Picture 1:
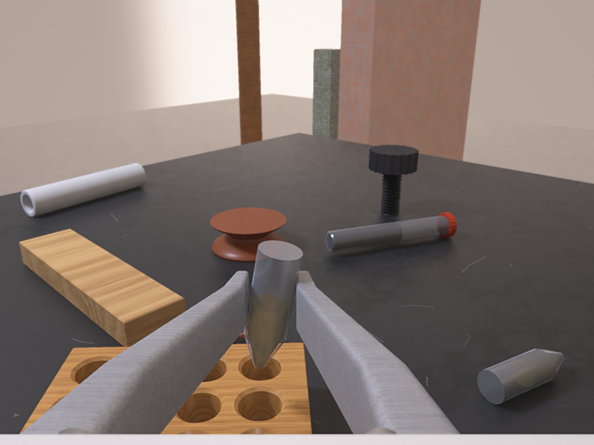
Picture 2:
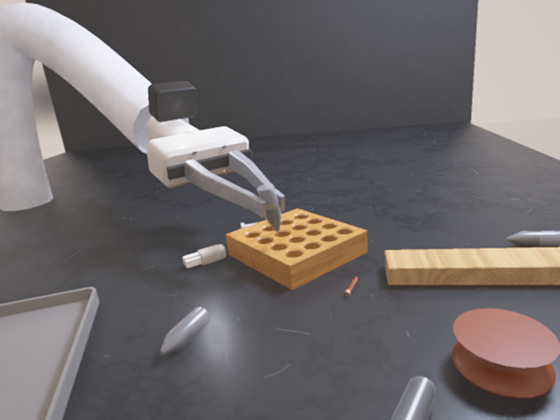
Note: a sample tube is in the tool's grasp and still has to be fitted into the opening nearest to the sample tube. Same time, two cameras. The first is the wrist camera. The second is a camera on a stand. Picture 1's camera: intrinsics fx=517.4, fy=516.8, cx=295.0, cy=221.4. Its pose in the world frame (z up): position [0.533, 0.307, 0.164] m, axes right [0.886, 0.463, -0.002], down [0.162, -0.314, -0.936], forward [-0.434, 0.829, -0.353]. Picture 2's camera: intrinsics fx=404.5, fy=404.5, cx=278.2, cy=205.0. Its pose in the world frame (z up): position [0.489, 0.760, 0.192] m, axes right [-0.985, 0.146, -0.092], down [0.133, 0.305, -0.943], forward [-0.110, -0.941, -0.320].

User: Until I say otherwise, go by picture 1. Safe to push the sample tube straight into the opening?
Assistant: No. Tilt the sample tube's upper end 10° left, pivoting on its lower end. Shift the sample tube 0.9 mm to the near side. Then slide it straight in.
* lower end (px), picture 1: [258, 366]
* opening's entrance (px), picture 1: [259, 402]
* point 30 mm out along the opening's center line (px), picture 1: [257, 328]
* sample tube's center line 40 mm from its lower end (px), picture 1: [278, 260]
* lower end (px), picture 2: [277, 231]
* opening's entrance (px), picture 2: [278, 246]
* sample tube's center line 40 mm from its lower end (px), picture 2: [266, 191]
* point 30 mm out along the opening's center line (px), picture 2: [275, 215]
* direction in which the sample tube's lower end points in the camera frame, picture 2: [0.24, 0.88, 0.41]
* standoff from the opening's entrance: 14.5 mm
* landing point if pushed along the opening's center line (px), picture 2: [279, 246]
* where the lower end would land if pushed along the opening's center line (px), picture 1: [260, 401]
